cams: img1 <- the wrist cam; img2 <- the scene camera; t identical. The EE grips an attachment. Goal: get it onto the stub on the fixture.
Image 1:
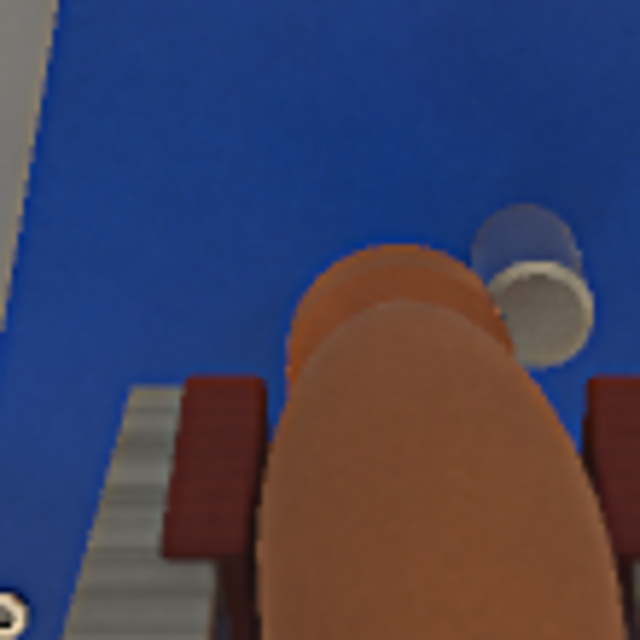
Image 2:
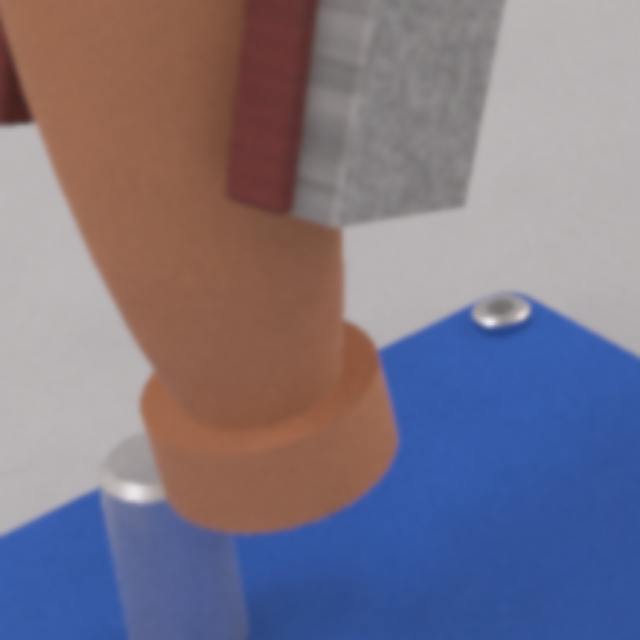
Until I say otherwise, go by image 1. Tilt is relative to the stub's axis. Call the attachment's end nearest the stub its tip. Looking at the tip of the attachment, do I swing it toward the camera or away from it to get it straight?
Toward
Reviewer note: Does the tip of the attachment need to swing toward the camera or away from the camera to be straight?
The tip needs to swing 4° toward the camera.
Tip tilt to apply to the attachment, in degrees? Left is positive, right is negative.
-3°
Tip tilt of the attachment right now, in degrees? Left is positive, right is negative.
+3°
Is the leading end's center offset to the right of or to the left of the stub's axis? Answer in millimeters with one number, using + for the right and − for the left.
-13.1
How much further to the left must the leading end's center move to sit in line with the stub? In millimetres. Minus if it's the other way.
-13.1
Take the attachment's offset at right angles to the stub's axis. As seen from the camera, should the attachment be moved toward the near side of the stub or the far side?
near
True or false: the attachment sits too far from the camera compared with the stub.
True
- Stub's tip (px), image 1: [536, 319]
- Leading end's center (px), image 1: [397, 350]
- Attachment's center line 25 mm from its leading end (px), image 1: [412, 440]
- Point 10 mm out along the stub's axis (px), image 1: [544, 358]
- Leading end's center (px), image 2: [280, 461]
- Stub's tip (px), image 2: [156, 456]
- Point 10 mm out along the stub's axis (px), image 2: [139, 359]
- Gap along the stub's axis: 2.6 mm
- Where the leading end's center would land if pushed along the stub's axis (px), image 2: [284, 487]
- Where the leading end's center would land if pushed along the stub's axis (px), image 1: [398, 340]
